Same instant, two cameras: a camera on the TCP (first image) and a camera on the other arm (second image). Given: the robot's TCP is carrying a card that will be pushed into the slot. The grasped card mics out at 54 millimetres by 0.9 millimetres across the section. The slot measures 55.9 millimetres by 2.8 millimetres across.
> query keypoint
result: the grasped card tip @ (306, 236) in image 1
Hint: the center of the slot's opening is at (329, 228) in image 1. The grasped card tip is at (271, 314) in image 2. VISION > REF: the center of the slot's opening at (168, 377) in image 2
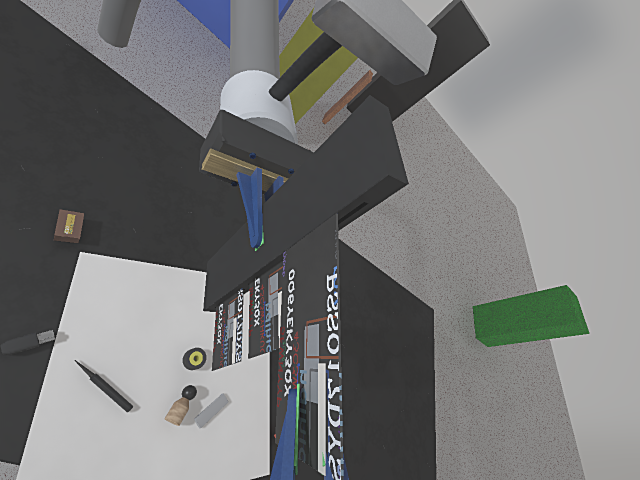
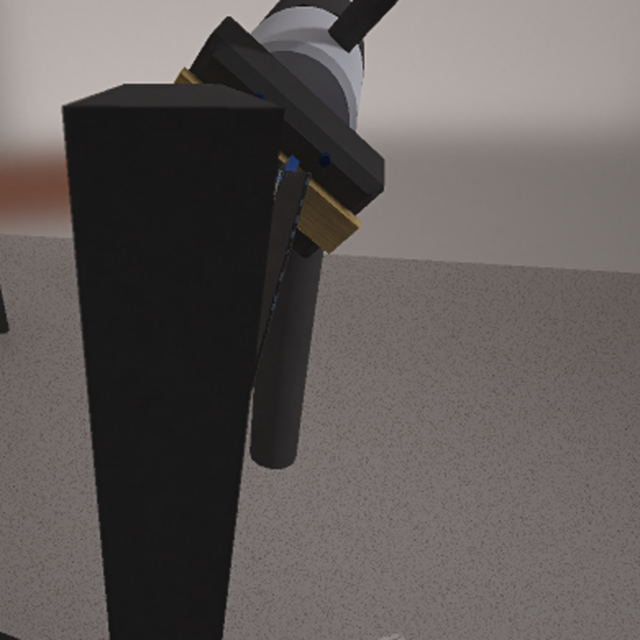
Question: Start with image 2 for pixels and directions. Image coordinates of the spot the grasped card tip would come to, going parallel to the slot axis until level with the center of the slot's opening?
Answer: (282, 344)
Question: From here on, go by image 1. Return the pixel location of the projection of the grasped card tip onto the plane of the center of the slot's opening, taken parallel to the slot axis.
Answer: (304, 211)
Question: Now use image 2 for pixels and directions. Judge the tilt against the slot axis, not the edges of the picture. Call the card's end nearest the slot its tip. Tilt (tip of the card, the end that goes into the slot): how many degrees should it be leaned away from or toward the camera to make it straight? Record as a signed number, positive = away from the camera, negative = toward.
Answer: 8°
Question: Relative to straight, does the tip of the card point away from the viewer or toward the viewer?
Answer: toward
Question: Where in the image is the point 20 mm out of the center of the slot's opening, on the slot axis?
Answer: (168, 331)
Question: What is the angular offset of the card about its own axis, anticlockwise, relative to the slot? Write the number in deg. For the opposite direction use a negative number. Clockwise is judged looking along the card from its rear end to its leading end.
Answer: +10
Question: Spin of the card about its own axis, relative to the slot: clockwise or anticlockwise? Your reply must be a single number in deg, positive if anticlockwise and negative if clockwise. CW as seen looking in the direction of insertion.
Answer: +10
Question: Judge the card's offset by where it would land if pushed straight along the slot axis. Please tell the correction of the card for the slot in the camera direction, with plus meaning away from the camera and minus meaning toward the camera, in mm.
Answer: +2.7 mm
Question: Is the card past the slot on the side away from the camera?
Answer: No
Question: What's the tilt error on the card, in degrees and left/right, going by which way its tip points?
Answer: 2° right
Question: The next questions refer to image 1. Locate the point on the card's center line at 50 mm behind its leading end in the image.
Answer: (304, 353)
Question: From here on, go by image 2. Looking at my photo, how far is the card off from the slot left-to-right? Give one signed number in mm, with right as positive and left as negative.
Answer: +21.9 mm
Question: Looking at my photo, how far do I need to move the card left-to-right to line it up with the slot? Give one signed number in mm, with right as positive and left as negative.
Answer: -21.9 mm
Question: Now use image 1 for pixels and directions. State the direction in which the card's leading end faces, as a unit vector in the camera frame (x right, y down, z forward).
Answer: [0.00, -0.94, 0.35]
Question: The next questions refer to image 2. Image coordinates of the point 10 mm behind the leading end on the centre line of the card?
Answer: (262, 302)
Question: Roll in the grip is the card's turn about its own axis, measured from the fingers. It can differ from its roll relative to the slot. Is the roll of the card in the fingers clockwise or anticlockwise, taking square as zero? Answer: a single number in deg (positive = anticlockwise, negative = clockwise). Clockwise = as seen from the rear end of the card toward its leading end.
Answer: -26
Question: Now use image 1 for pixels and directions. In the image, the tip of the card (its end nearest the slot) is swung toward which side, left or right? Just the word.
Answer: right
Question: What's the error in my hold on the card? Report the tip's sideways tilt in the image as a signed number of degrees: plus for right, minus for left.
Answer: 5°
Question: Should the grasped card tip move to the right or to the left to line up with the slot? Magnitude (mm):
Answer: Right, 11.4 mm
